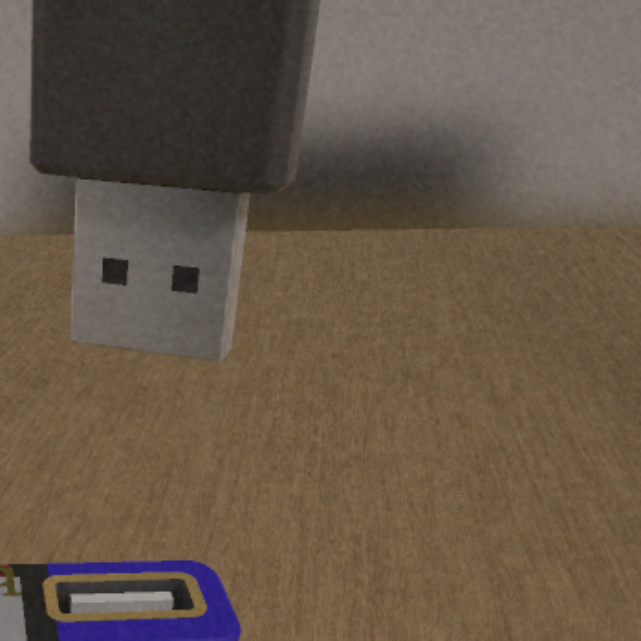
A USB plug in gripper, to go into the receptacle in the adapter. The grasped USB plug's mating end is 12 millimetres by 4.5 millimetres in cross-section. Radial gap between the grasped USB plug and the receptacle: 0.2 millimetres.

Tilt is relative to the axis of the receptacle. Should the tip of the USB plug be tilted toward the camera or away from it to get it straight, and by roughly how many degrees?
Away from the camera, 6°
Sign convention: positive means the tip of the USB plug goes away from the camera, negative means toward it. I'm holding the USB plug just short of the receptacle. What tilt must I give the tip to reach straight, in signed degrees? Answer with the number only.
6
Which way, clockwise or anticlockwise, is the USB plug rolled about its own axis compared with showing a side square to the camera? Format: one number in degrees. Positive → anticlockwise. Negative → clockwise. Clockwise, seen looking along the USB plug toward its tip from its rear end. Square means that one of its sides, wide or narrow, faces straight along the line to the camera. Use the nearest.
-13
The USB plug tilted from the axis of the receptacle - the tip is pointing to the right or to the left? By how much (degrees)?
right, 1 degree
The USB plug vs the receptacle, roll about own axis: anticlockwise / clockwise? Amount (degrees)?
clockwise, 25 degrees
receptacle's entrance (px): x=124, y=595
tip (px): x=150, y=346
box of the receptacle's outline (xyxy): [54, 578, 195, 614]
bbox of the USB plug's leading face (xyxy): [68, 331, 231, 363]
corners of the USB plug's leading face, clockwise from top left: x=68, y=343, x=85, y=331, x=231, y=350, x=222, y=363
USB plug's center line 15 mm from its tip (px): x=168, y=134
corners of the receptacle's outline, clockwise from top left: x=54, y=582, x=184, y=578, x=195, y=609, x=59, y=614
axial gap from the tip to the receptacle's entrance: 24 mm
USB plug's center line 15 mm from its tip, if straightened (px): x=171, y=136
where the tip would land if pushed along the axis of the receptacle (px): x=126, y=596
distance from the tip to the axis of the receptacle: 0 mm
